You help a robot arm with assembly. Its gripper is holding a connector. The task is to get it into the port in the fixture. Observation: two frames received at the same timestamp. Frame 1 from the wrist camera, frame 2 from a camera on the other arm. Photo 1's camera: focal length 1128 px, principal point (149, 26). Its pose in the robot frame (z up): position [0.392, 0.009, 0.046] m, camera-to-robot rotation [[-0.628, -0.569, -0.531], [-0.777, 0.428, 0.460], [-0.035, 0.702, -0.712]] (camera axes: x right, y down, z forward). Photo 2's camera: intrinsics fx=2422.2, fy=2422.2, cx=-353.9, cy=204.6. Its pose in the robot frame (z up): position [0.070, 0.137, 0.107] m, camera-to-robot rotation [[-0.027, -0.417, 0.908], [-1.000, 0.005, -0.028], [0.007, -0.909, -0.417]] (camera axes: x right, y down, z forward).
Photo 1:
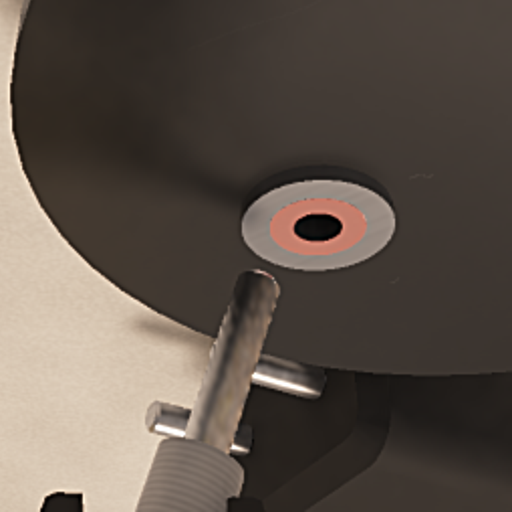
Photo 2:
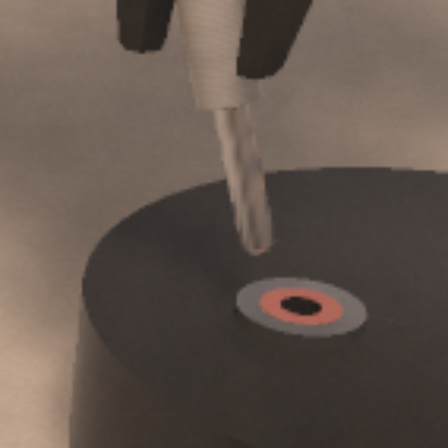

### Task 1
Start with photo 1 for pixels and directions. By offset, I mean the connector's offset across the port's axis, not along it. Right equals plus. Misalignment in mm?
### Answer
-5.7 mm
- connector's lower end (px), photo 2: (259, 249)
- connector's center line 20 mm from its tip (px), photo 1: (193, 484)
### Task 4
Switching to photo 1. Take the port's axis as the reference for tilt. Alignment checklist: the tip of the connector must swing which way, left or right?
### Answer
left
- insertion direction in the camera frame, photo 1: [0.03, -0.70, 0.71]
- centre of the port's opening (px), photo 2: (301, 306)
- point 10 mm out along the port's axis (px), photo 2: (311, 226)
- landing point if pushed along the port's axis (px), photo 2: (253, 293)
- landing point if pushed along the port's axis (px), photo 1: (258, 228)
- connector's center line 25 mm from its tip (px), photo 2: (217, 40)
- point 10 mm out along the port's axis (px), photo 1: (325, 320)
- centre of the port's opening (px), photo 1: (317, 227)
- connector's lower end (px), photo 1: (260, 279)
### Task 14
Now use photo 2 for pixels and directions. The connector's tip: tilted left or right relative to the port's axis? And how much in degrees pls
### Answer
right, 17 deg
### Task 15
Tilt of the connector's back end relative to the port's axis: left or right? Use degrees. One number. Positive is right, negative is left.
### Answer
-17
